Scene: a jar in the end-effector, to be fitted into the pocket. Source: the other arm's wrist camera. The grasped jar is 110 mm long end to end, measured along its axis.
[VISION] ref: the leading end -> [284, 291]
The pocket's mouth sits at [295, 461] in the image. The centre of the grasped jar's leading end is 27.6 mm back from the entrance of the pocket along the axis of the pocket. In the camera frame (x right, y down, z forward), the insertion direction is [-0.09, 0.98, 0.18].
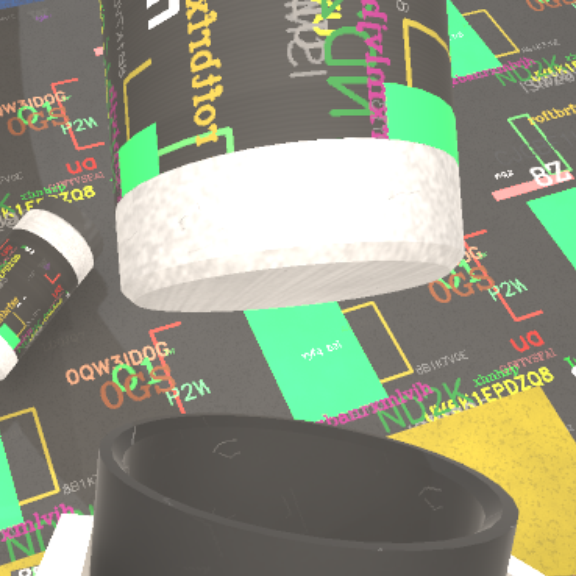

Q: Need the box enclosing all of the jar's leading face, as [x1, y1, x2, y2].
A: [135, 260, 449, 311]
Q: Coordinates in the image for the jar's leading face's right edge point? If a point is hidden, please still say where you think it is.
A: [445, 275]
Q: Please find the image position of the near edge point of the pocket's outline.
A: [293, 526]
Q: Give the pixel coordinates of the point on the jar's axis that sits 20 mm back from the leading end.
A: [275, 170]
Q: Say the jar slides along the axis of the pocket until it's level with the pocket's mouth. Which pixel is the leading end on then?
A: [264, 453]
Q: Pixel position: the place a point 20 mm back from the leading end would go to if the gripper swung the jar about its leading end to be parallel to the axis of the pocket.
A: [300, 164]
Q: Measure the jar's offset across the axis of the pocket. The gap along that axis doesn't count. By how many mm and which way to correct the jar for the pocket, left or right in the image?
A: 5.3 mm right
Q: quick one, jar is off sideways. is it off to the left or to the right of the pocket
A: to the left
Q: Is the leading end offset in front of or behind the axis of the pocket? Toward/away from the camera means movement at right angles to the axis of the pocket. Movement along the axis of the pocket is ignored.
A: Behind
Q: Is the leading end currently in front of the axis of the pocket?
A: No
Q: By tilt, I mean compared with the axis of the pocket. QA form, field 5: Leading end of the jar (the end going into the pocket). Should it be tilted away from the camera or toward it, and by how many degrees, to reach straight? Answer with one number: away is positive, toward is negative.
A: 8.2°
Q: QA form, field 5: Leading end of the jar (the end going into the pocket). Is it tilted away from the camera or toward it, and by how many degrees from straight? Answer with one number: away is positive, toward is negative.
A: -8.2°
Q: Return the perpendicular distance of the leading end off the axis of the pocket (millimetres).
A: 5.7
